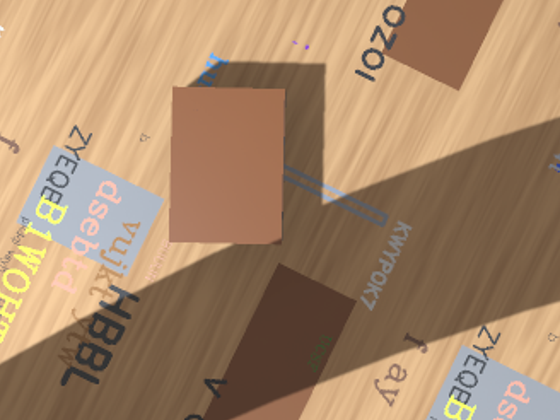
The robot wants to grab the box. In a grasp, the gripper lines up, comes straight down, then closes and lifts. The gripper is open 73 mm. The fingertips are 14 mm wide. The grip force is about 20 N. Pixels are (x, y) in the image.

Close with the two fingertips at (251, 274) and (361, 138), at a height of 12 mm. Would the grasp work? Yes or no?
No
